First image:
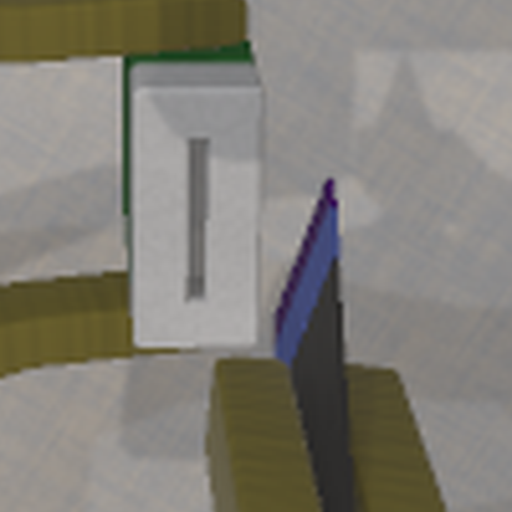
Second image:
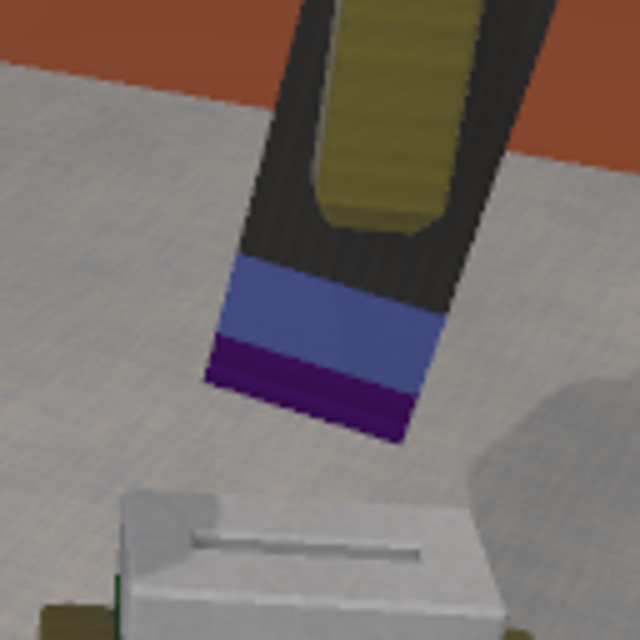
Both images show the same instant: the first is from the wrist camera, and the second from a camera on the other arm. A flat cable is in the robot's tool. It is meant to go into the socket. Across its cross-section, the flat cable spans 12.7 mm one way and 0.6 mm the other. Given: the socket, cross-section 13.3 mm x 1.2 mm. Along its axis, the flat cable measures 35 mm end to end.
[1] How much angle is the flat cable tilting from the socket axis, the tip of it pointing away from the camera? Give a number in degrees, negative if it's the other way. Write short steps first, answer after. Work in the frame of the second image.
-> Tip at (301, 411)
10 mm back along its center line: (340, 282)
If it were straight, that would be at (322, 270)
The difference has a component of 7.5 px nearer to the camera
At about 8.15 px/mm, that's 7.5 / 8.15 = 0.9 mm
Its back end leans asin(0.9 / 10) = 5° that way, so its tip points further from the camera
So: 5
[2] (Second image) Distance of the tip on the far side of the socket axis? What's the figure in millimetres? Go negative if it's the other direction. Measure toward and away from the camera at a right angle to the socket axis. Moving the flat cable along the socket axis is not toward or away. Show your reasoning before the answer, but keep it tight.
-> The second image: tip at (301, 411), socket at (309, 545)
The first image: tip at (303, 250), socket at (198, 223)
Let g be the gap along the axis, d the offset away from the second image's camera, and s the offset to the right in the second image
s ≈ -1.7 mm
In the second image it looks 7.9 mm out along the axis: 0.79 g + 0.61 d + 0.01 s = 7.9
In the first image it looks 7.3 mm across the axis (right is positive): 0.93 d - 0.37 s = 7.3
Solving: g = 4.5 mm, d = 7.2 mm
So: 7.2
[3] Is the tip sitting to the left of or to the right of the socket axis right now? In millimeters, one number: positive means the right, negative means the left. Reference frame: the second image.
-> -1.7
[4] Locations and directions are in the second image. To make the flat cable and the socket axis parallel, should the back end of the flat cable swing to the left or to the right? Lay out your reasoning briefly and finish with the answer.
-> Tip at (301, 411)
10 mm back along its center line: (340, 282)
If it were straight, that would be at (322, 270)
The difference has a component of 20.0 px to the right
At about 17.14 px/mm, that's 20.0 / 17.14 = 1.2 mm
Its back end leans asin(1.2 / 10) = 7° that way, so its tip points to the left
So: Left
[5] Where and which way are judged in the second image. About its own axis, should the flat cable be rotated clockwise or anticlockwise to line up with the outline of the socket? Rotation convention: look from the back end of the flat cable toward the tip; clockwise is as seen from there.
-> Anticlockwise
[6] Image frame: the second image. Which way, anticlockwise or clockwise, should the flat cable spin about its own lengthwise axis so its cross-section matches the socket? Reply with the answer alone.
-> Anticlockwise
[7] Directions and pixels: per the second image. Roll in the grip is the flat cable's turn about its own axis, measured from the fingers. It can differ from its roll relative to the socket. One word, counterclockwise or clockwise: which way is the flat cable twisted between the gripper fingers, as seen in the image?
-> clockwise
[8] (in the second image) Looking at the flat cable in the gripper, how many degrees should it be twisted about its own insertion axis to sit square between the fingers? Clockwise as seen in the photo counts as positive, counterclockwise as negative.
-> -10°
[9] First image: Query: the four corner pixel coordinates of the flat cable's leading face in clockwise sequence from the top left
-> (326, 176), (335, 179), (281, 320), (273, 317)
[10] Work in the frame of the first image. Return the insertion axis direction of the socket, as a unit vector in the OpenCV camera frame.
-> [0.01, -0.28, 0.96]
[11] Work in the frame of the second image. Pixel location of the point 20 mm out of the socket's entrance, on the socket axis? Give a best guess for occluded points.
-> (356, 249)
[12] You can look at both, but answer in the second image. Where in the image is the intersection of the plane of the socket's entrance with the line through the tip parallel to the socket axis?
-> (292, 470)
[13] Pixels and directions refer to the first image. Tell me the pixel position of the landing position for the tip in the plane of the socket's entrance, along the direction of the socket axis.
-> (295, 221)
